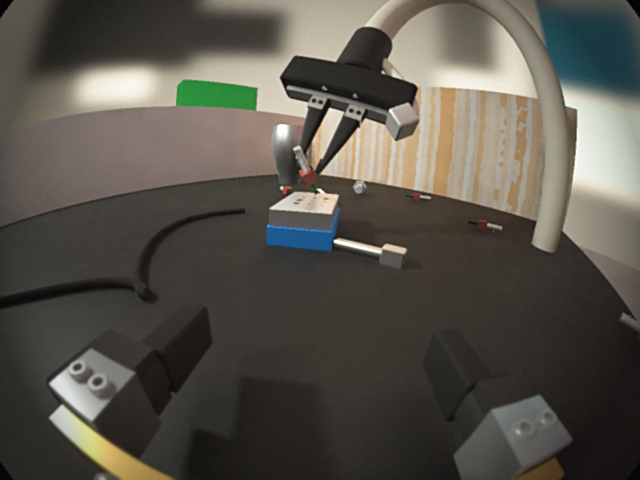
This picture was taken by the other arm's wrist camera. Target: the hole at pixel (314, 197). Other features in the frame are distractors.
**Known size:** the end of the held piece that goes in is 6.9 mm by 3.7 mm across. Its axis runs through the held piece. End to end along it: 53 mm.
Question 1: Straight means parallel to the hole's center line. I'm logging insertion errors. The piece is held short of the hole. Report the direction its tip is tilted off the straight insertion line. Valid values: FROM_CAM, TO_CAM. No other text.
FROM_CAM
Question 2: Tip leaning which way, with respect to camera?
Away from the camera.
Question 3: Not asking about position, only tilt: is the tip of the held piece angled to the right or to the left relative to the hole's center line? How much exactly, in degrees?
22° right
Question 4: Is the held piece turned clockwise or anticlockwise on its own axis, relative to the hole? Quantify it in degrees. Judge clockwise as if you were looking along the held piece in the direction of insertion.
Can't tell exactly from this view: probably between 29° clockwise and 41° anticlockwise. A closer look or another angle would help.
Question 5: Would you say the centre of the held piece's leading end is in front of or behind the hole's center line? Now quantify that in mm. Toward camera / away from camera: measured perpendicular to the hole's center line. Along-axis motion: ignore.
Unclear from this view: somewhere between 16.0 mm in front and 8.0 mm behind. A closer look or another angle would help.
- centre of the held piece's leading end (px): (316, 193)
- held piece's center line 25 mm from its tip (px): (307, 173)
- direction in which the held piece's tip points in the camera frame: [0.32, 0.69, 0.65]
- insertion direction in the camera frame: [-0.05, 0.94, 0.35]
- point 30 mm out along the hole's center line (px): (316, 168)
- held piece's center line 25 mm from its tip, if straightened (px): (317, 169)
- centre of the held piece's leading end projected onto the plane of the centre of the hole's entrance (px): (315, 197)
